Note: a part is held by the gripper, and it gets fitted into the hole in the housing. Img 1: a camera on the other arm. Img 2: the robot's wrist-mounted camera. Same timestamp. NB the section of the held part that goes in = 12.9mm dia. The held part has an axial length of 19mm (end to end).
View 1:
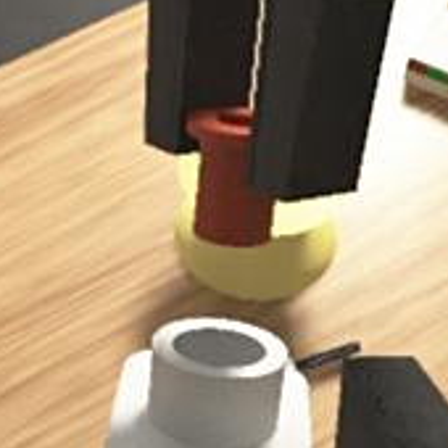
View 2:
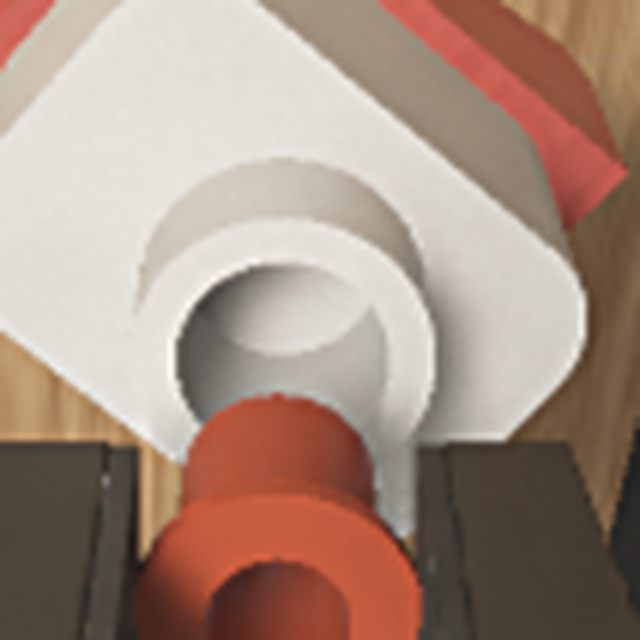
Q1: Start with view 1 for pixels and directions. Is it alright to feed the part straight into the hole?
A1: Yes. It's lined up and straight, so slide it straight in.
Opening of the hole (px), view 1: (219, 346)
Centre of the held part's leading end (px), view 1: (231, 233)
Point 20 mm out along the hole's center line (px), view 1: (231, 234)
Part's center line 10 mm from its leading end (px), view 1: (238, 174)
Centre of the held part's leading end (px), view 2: (278, 481)
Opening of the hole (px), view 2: (282, 362)
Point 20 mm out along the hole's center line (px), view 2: (282, 485)
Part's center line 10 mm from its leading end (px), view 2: (277, 554)
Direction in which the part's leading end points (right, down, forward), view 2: [0.00, -0.39, 0.92]
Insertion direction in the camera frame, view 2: [0.00, -0.39, 0.92]
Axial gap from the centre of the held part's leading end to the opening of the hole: 20.1 mm
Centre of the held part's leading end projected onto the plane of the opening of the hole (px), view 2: (278, 358)
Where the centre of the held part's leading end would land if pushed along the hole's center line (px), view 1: (219, 345)
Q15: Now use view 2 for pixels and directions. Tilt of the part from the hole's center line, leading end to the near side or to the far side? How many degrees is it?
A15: 0 deg
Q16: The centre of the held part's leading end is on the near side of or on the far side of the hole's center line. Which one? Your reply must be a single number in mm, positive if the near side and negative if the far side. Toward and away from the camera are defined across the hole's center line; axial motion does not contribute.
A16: 0.3
